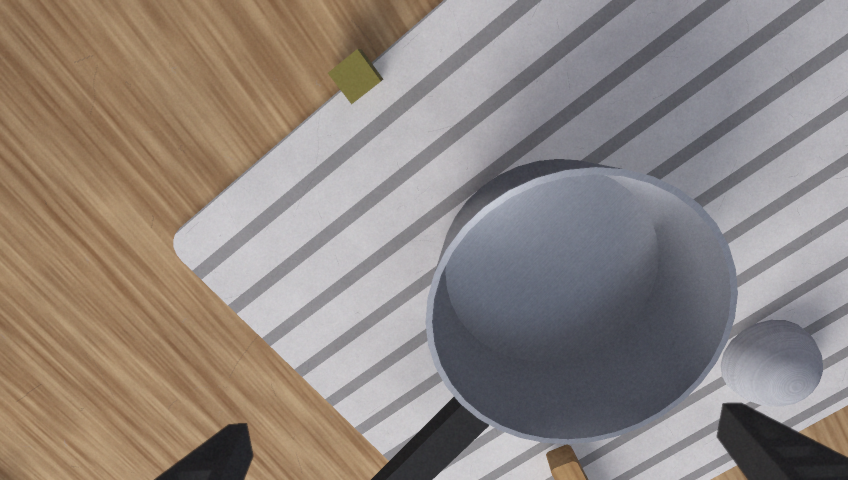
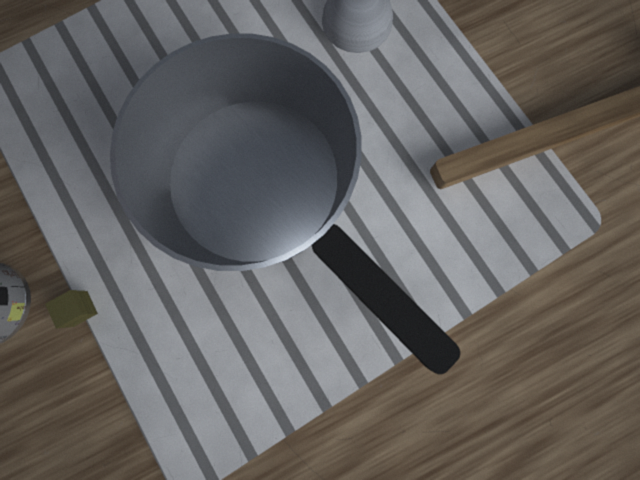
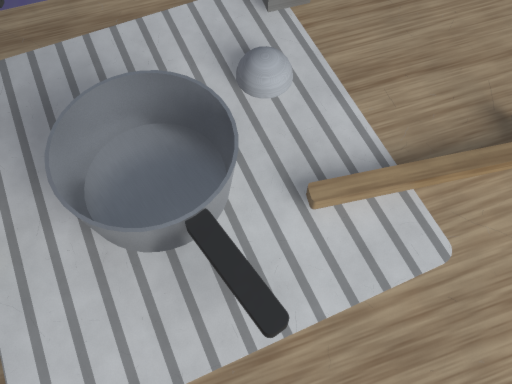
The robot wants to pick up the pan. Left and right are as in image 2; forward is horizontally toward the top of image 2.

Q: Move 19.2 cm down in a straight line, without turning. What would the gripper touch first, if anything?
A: Nothing
